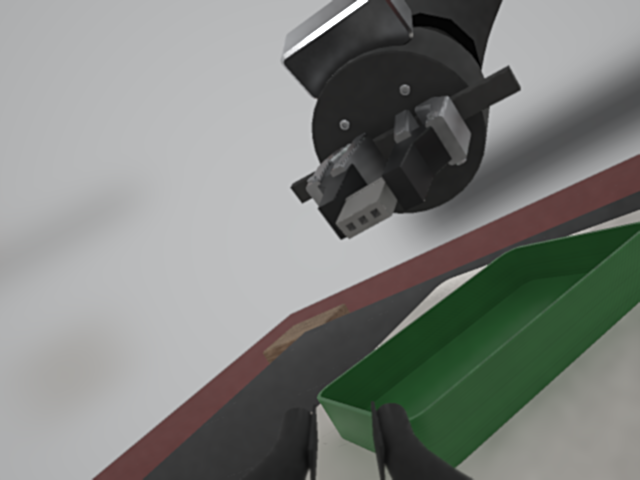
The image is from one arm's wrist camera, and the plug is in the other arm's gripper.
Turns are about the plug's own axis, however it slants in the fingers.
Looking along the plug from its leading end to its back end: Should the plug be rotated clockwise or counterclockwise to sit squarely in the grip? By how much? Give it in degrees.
clockwise, 4°
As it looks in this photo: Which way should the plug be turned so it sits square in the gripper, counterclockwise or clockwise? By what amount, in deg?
clockwise, 4°
